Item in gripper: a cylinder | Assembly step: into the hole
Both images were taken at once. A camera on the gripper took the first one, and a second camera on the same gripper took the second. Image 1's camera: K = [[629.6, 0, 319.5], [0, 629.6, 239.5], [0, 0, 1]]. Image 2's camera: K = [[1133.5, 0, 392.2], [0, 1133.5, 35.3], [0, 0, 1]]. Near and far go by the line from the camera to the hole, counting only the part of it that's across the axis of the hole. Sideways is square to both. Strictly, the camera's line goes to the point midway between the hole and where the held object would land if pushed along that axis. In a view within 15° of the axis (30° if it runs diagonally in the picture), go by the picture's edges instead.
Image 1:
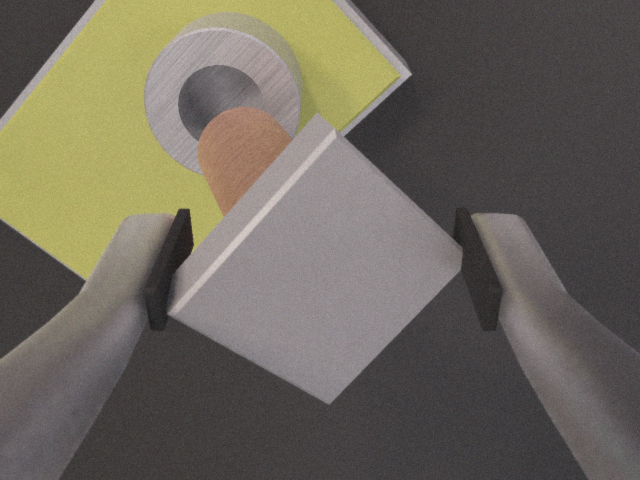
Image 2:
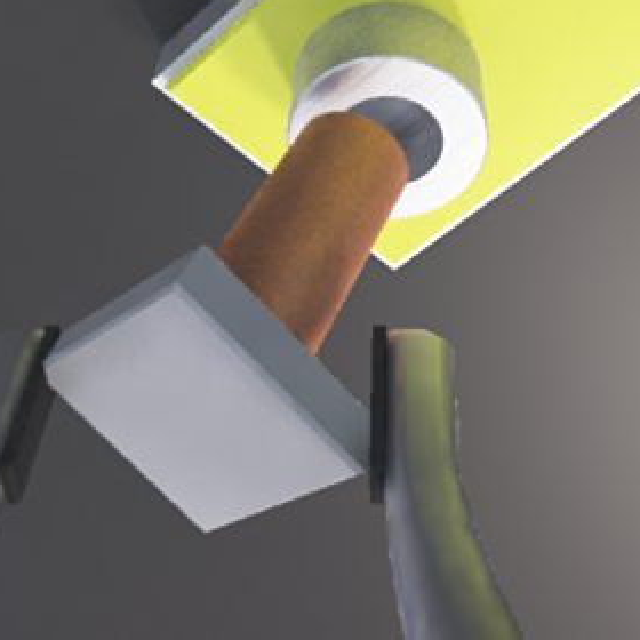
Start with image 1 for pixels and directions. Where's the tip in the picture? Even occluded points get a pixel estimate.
[241, 149]

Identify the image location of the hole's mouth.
[222, 108]

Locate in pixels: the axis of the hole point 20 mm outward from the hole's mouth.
[203, 150]

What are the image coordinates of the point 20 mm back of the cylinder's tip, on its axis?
[272, 196]

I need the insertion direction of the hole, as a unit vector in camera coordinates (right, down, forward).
[0.00, -0.50, 0.87]

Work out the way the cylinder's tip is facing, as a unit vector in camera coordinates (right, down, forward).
[-0.33, -0.46, 0.82]

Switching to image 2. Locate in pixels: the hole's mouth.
[387, 142]

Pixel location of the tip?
[355, 156]

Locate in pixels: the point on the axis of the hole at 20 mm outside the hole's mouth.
[387, 238]

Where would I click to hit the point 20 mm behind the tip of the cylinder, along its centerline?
[293, 255]

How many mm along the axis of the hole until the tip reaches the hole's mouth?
8.8 mm

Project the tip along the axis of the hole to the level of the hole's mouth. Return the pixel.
[356, 117]

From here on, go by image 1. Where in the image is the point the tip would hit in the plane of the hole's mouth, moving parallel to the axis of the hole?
[246, 131]

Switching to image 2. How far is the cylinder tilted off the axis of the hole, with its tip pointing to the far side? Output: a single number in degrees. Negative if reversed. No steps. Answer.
-1

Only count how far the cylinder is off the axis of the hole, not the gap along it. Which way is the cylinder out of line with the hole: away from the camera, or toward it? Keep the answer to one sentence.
It is out of line toward the camera.

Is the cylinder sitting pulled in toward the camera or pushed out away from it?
Pulled in toward the camera, 4.2 mm.

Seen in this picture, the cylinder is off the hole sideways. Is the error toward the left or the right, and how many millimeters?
Toward the left, 4.3 mm

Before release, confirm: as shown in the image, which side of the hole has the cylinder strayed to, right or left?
Left

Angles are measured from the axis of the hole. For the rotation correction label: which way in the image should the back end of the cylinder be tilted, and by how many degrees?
Right, 20°

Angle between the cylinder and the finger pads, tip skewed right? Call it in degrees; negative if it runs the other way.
20

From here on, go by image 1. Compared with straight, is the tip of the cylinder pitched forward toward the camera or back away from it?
The tip is pitched back away from the camera.

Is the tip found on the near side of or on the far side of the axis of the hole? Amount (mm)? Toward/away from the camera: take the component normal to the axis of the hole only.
2.3 mm to the far side

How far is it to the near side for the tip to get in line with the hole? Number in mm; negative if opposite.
2.3

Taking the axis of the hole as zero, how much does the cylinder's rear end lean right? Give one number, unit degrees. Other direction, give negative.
18
